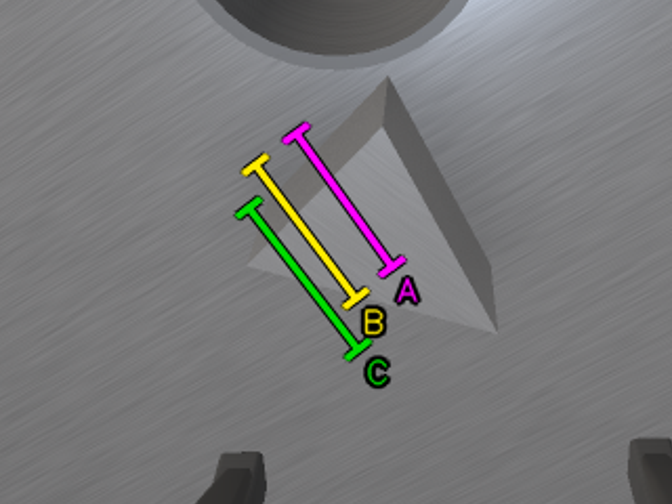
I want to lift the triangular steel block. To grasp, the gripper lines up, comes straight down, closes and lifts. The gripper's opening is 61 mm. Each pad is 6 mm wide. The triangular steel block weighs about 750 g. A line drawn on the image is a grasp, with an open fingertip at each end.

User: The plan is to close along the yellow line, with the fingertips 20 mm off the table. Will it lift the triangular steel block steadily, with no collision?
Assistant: No
